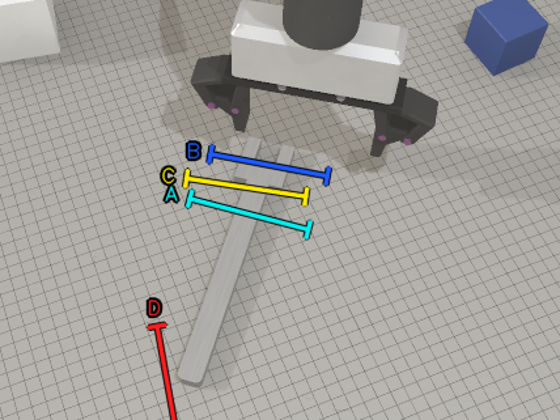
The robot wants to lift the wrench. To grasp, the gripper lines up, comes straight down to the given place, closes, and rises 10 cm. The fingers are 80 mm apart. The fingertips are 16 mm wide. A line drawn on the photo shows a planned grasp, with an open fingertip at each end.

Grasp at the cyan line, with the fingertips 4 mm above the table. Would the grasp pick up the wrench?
Yes
